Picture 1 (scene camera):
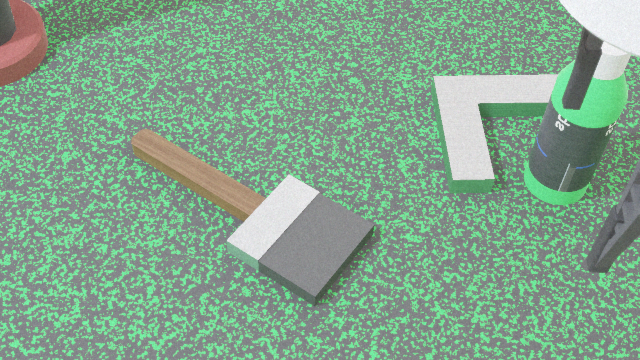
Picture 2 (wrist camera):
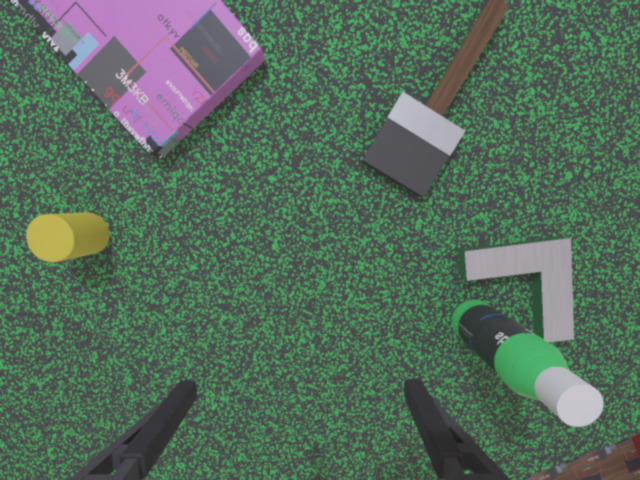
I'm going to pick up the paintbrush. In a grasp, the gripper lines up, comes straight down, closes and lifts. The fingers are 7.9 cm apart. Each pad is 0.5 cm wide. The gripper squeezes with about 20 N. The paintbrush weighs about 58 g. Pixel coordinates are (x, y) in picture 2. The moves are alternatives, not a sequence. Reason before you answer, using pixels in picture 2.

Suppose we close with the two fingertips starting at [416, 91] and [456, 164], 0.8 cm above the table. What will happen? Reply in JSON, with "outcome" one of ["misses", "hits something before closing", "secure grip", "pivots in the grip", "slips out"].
Way in: clear.
The fingers overlap it by 0.5 cm from their tips.
Width at the pads: 5.4 cm
Once gripped, the pads press on it about 25° from head-on.
Weight: about 58 g
Center of mass: [428, 118], 0.8 cm horizontally from the middle of where it's gripped
The pads can hold that.
Answer: {"outcome": "secure grip"}

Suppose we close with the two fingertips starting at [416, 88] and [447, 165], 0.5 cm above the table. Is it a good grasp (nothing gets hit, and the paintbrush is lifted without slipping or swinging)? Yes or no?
Way in: clear.
The fingers overlap it by 0.8 cm from their tips.
Width at the pads: 5.5 cm
Once gripped, the pads press on it about 30° from head-on.
Weight: about 58 g
Center of mass: [428, 118], 1.3 cm horizontally from the middle of where it's gripped
The pads can hold that.
Answer: Yes

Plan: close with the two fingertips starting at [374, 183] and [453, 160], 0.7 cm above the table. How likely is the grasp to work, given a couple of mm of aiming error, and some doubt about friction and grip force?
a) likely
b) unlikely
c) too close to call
Way in: clear.
The fingers overlap it by 0.5 cm from their tips.
They meet a corner or a slope.
That's too steep for friction to hold.
Answer: b

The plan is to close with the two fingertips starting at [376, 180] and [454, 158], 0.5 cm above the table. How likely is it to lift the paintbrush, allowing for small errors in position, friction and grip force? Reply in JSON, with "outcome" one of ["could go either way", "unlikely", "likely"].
Way in: clear.
The fingers overlap it by 0.7 cm from their tips.
They meet a corner or a slope.
That's too steep for friction to hold.
Answer: {"outcome": "unlikely"}

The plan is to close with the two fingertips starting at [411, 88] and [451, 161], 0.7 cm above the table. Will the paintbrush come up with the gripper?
Way in: clear.
The fingers overlap it by 0.6 cm from their tips.
Width at the pads: 5.2 cm
Once gripped, the pads press on it about 25° from head-on.
Weight: about 58 g
Center of mass: [428, 118], 0.9 cm horizontally from the middle of where it's gripped
The pads can hold that.
Answer: Yes.
